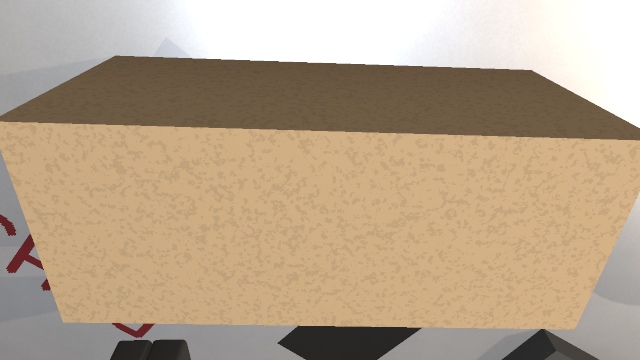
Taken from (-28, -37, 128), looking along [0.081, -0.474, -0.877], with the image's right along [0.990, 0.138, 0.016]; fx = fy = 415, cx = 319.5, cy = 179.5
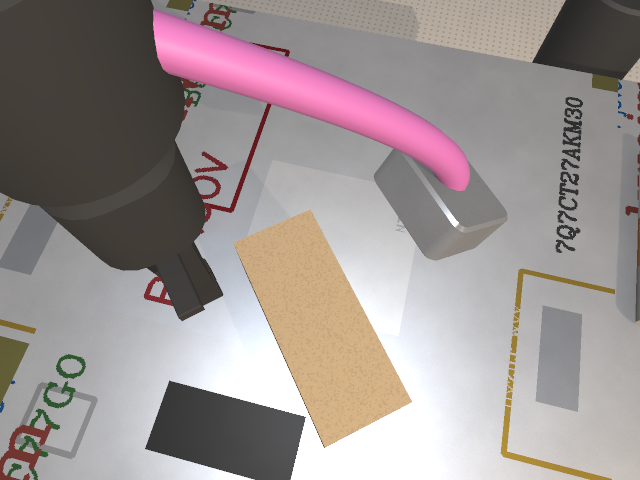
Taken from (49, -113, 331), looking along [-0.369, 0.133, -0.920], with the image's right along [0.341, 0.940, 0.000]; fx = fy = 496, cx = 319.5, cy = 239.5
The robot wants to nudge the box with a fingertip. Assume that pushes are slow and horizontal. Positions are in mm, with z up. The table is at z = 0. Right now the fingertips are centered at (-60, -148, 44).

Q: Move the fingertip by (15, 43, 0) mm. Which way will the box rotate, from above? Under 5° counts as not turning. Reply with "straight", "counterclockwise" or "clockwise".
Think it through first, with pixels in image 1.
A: The push goes from (158, 359) to (209, 248).
In image 1, it goes mostly up.
The center of mass is at (325, 180). Projected to the push's height, it's at (327, 215).
The push's line passes left of the center of mass.
Pushing up, left of the center of mass, turns it clockwise.
Answer: clockwise

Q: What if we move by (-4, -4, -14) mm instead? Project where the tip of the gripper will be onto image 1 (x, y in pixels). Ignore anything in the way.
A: (160, 329)

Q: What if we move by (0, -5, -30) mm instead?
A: (185, 298)
